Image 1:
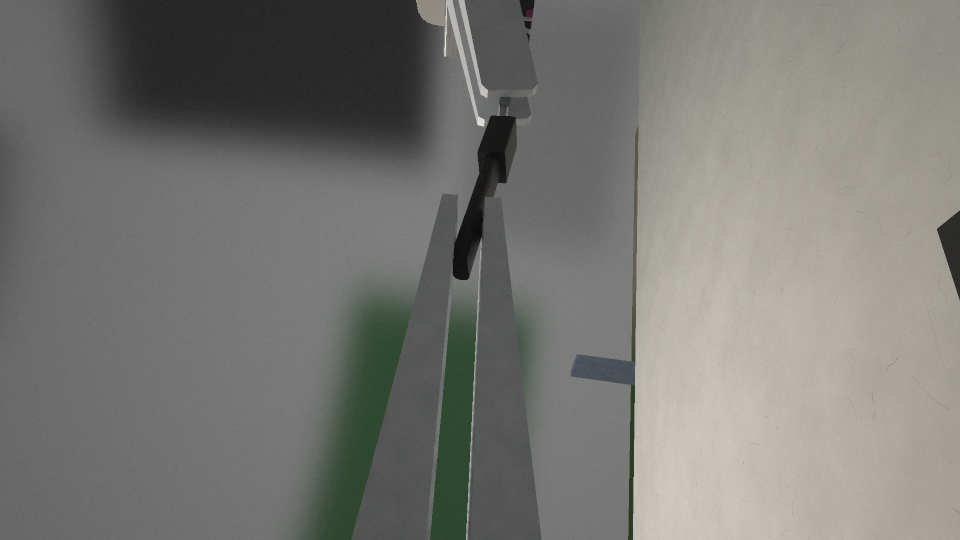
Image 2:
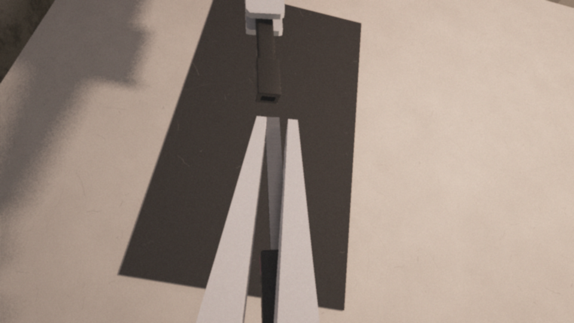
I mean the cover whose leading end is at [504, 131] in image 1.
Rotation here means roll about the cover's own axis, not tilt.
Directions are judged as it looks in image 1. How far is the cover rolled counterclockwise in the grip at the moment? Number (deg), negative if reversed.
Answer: +9

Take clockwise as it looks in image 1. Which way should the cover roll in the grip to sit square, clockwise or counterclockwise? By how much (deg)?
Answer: clockwise, 9 degrees

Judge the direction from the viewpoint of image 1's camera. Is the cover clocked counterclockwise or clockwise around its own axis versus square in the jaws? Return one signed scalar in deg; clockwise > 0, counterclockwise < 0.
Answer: -9
